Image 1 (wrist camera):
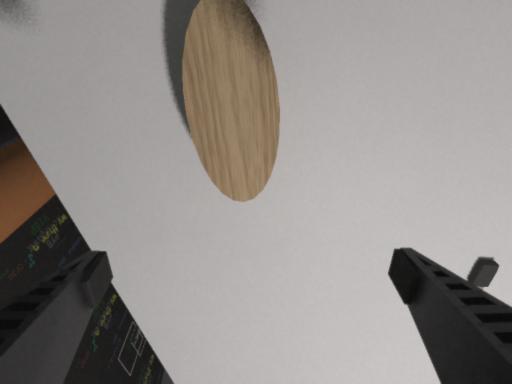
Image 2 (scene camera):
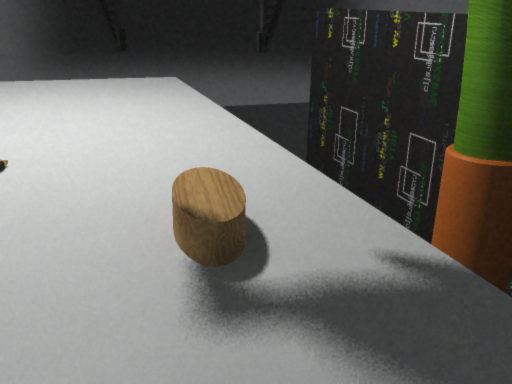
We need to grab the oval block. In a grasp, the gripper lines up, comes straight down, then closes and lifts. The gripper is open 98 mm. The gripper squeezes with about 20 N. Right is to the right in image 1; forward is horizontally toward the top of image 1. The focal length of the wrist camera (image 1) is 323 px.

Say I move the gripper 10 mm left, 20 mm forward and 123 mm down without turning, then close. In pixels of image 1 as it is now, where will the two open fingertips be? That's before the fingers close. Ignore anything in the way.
(160, 115) and (309, 115)

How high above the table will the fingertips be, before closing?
10 mm

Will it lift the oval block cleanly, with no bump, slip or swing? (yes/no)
yes

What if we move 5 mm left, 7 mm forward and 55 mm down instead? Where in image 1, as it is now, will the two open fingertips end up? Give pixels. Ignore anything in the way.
(140, 178) and (339, 177)

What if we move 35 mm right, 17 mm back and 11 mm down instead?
(217, 277) and (456, 274)

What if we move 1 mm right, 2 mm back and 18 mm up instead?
(91, 309) and (414, 305)

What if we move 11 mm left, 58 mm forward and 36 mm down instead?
(84, 74) and (354, 74)
